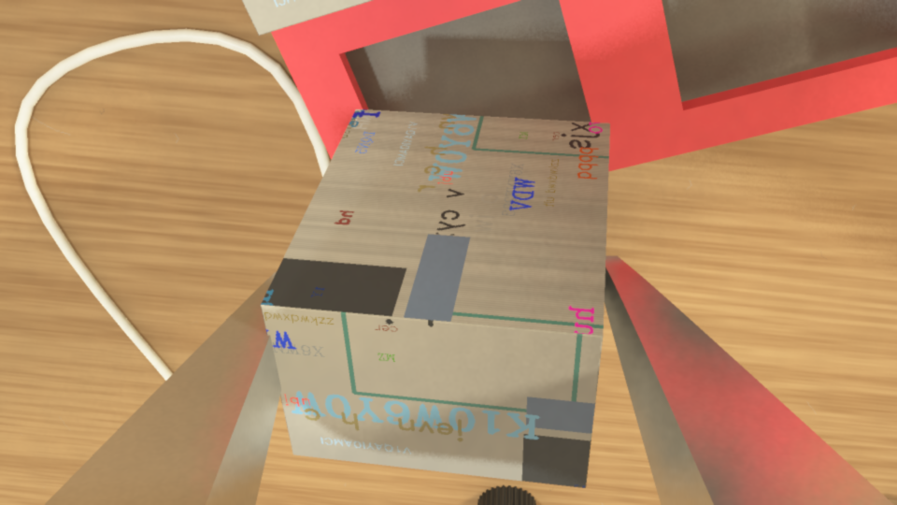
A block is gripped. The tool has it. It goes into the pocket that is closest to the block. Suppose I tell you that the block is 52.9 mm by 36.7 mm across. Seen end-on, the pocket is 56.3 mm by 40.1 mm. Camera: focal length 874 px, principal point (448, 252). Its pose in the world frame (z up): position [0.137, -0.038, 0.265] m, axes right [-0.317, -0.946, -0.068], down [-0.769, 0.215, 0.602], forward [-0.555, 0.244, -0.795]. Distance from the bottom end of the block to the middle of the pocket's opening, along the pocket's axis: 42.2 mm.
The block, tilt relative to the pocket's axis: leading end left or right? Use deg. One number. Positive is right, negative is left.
5
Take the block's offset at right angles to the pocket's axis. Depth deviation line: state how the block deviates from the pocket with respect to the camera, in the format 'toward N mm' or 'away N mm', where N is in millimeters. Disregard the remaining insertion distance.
away 1.2 mm
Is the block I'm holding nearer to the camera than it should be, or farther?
It's farther than it should be.
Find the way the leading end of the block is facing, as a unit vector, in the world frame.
[0.00, -0.10, -1.00]
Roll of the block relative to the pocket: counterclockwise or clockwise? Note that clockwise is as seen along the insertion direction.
clockwise
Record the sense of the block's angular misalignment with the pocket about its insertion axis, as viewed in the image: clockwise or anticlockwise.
clockwise
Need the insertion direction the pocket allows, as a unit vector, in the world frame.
[0.00, 0.00, -1.00]
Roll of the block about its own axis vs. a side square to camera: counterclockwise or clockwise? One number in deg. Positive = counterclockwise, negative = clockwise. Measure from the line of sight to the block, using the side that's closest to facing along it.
11
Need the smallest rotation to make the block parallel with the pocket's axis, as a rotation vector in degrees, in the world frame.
[6, 0, 0]
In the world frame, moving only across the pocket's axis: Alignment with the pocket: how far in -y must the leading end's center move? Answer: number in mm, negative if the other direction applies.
-4.1
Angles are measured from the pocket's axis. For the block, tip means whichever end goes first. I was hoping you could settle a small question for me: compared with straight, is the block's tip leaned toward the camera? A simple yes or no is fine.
Yes
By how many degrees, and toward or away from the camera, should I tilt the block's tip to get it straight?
2 degrees, away from the camera.
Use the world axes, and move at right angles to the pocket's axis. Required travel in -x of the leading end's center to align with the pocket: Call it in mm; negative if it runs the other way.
-2.9
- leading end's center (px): (481, 189)
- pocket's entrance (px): (469, 94)
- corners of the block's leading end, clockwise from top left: (356, 108), (610, 122), (596, 263), (370, 245)
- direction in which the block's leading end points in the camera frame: [0.16, -0.62, 0.77]
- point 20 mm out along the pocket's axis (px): (464, 132)
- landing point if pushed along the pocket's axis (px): (487, 99)
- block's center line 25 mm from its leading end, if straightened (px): (476, 258)
